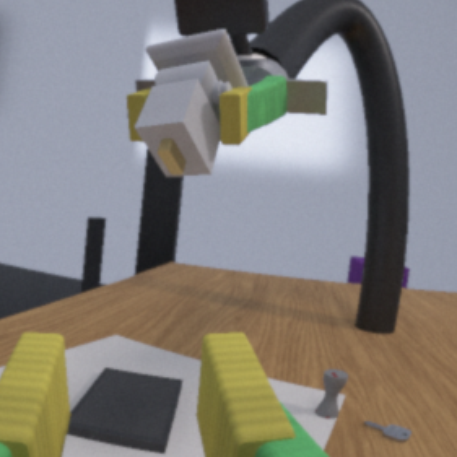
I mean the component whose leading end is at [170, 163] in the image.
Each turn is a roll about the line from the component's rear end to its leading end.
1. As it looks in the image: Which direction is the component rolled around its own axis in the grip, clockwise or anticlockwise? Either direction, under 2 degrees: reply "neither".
anticlockwise
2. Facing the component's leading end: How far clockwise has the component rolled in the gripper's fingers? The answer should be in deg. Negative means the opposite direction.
-10
